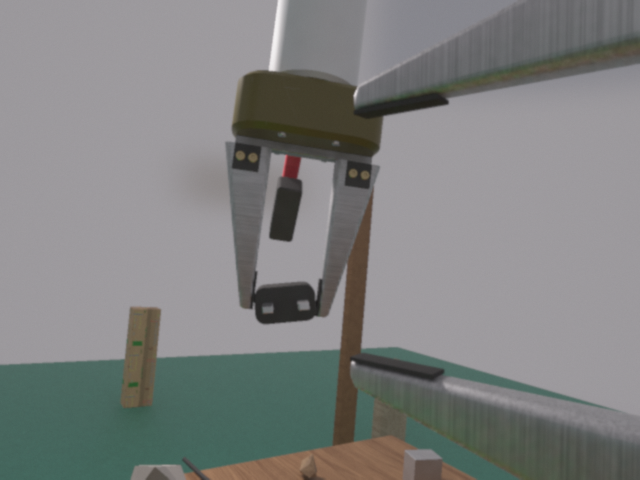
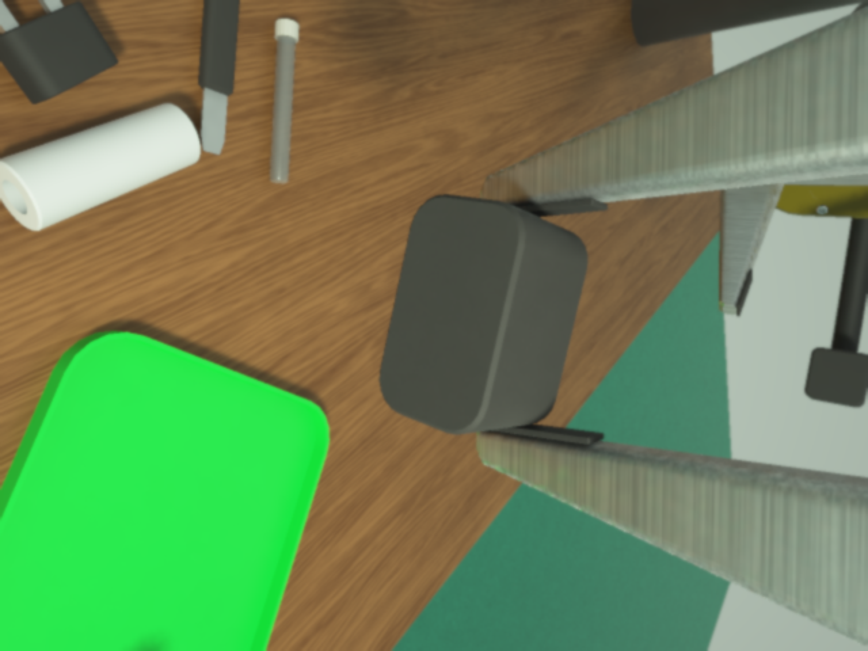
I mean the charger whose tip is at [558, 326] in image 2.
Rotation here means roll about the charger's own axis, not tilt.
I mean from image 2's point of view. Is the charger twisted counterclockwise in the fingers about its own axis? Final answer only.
no

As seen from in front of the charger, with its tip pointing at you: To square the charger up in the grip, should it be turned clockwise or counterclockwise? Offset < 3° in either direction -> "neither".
clockwise

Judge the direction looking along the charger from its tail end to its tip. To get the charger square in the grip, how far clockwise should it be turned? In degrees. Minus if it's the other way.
-12

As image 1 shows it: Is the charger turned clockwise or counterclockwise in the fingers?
counterclockwise

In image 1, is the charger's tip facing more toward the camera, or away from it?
toward
